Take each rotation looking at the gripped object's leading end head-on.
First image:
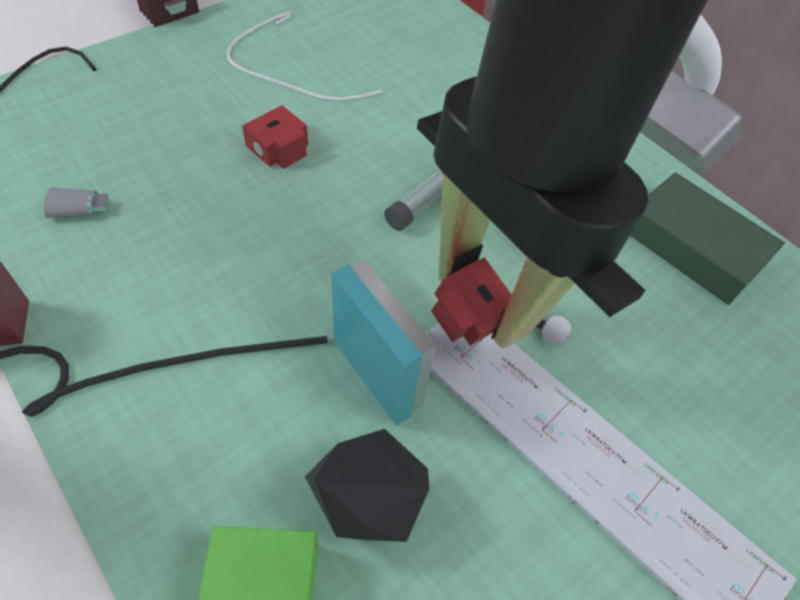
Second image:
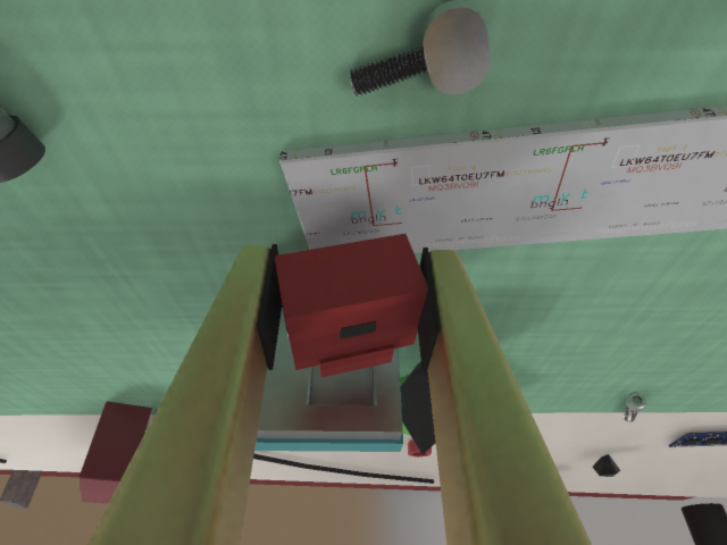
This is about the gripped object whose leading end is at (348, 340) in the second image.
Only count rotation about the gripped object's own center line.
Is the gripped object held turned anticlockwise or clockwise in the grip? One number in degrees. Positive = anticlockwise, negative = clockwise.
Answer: -14.3

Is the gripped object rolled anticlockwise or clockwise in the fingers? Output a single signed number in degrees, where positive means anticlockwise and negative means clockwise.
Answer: -14.3

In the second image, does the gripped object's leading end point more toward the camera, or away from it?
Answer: Away
